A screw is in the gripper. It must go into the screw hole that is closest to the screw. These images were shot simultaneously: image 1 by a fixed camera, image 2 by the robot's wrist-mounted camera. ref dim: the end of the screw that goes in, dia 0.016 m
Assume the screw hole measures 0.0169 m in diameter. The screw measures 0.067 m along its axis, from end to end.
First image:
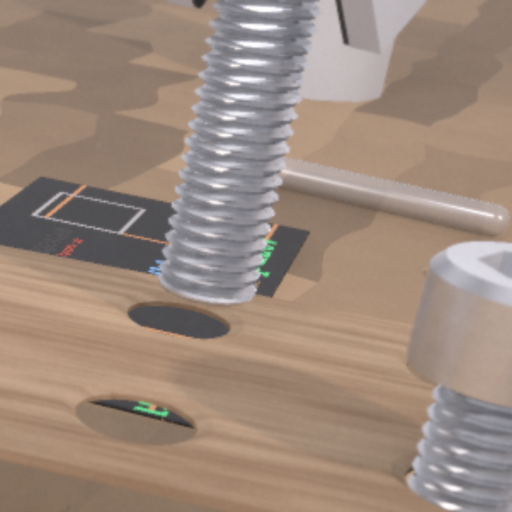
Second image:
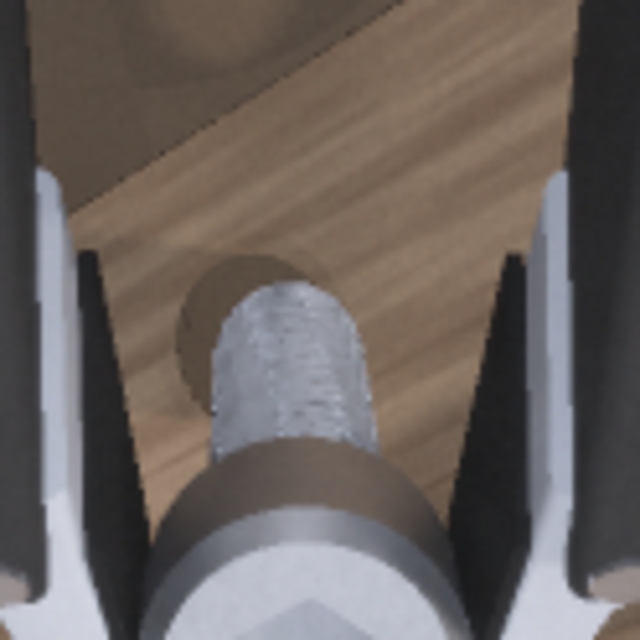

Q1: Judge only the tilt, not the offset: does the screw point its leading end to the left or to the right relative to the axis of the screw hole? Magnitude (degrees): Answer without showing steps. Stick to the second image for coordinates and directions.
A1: 0.7 deg left
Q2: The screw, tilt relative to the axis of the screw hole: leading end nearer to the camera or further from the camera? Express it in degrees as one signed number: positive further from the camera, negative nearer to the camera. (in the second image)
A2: 0.6
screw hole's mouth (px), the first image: [179, 315]
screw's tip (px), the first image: [204, 290]
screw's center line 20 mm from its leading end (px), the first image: [231, 168]
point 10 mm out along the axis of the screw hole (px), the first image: [191, 256]
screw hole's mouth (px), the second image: [255, 351]
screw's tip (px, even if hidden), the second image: [289, 367]
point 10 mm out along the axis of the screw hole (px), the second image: [254, 386]
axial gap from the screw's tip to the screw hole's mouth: 5 mm
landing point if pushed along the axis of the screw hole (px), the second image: [289, 349]
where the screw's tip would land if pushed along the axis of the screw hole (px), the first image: [198, 321]
